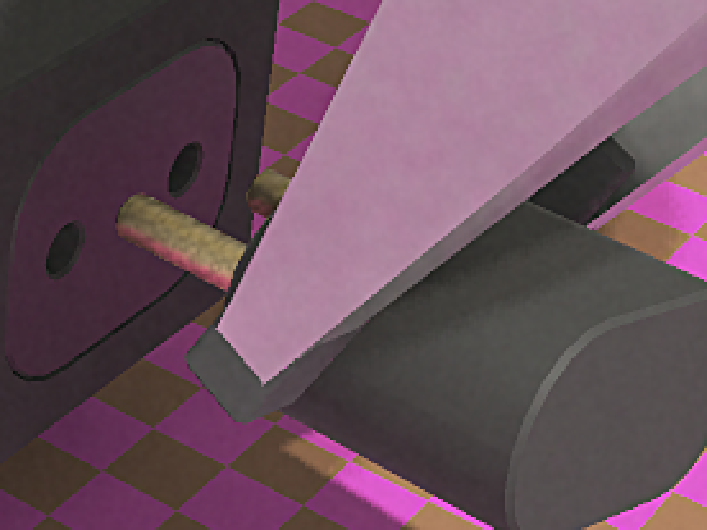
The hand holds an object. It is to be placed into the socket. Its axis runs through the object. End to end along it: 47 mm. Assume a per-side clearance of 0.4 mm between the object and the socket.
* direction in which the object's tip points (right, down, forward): [-0.70, -0.30, 0.64]
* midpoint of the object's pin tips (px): [196, 201]
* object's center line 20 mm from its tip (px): [369, 286]
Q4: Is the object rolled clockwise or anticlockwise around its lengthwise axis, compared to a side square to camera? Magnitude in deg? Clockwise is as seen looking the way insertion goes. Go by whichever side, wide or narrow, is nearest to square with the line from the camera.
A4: 23° anticlockwise
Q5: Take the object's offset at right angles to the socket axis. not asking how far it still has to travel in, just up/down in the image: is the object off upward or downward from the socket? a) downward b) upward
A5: b
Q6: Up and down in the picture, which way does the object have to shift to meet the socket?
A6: Down
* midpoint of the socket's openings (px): [127, 208]
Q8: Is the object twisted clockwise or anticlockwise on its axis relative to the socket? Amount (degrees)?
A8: 15° clockwise
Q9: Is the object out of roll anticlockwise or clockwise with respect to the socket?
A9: clockwise
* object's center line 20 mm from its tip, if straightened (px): [381, 289]
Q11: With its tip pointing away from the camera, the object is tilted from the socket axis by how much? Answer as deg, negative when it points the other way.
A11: 7
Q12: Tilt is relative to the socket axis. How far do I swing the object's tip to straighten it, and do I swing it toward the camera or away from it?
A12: 7°, toward the camera
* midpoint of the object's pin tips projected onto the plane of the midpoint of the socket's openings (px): [128, 169]
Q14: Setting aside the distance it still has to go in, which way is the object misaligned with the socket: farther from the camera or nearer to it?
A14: Nearer
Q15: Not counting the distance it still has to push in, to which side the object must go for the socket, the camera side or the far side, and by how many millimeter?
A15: To the far side, 3.1 mm.
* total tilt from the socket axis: 7°
